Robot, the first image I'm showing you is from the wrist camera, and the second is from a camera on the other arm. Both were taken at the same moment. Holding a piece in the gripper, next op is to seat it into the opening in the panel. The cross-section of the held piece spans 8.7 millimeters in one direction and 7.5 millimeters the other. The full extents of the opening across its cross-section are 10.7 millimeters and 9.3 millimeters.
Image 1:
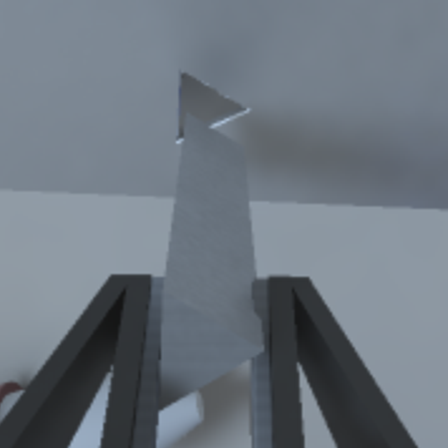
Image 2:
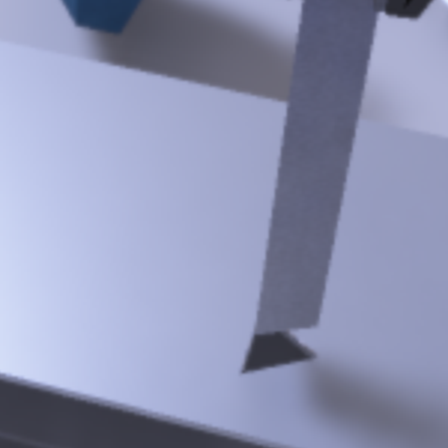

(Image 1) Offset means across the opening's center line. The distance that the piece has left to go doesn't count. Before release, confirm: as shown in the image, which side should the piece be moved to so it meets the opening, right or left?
Left
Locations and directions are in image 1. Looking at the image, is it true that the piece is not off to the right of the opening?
No
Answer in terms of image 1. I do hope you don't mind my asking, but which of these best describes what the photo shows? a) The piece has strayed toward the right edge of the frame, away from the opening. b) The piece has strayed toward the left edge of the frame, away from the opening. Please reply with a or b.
a
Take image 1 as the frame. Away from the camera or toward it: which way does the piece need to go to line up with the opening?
toward
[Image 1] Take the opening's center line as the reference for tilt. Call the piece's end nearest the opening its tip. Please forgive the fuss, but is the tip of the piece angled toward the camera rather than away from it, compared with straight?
No
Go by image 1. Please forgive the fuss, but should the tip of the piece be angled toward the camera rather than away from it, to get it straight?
Yes
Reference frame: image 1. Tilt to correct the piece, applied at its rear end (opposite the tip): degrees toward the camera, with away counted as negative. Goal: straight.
-18°
